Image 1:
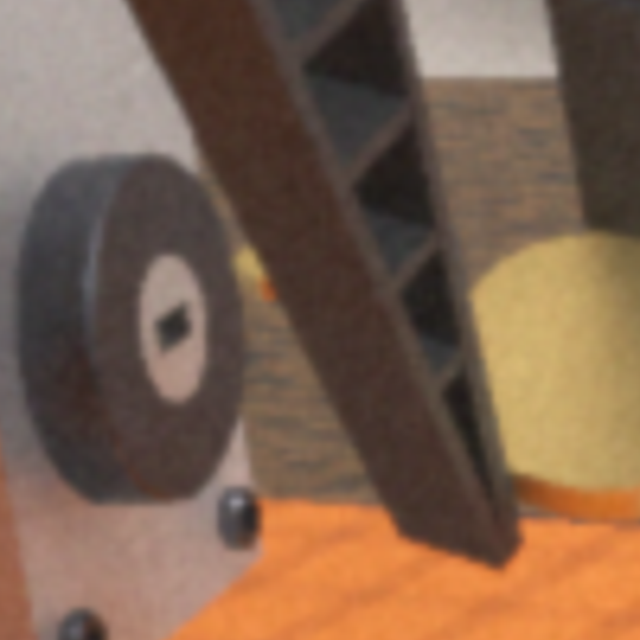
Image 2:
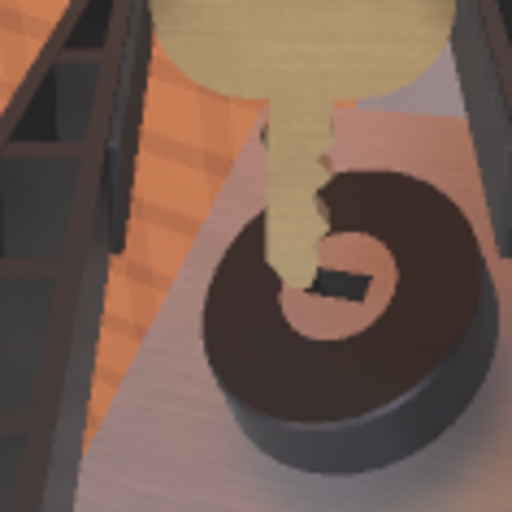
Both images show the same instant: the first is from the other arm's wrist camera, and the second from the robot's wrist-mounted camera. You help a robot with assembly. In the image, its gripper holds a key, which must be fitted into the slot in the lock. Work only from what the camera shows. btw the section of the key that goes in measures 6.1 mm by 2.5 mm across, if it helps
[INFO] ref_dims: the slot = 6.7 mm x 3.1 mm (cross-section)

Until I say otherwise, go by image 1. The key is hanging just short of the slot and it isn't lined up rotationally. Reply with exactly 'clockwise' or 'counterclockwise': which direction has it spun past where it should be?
counterclockwise
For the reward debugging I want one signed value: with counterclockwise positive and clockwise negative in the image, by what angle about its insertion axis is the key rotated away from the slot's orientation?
25.6°
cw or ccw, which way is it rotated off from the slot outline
ccw
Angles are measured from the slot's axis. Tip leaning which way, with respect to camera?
Away from the camera.
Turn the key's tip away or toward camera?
toward
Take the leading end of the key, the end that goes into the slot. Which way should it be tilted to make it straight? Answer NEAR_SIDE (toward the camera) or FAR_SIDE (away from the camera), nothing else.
NEAR_SIDE
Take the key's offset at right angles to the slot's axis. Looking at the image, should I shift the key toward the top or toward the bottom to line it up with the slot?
Shift it toward the bottom of the image.
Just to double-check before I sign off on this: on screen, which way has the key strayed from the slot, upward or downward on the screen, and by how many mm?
Upward, 4.9 mm
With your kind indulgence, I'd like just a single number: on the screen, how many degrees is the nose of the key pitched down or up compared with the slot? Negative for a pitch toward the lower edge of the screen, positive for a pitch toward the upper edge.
+17.0°
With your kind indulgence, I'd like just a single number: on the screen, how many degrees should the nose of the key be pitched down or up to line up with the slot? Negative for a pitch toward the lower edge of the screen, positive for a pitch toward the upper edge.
-17.0°
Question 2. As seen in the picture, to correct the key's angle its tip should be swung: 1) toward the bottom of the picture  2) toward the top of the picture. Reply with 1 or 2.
1
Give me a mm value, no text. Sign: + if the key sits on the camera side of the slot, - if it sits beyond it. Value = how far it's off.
1.5
